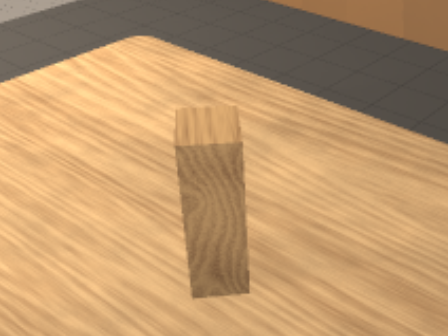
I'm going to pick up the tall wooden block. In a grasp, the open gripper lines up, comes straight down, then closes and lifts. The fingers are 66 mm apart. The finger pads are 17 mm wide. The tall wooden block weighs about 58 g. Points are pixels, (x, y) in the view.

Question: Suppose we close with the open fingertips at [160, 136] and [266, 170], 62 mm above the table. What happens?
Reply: It slips out as the fingers close.
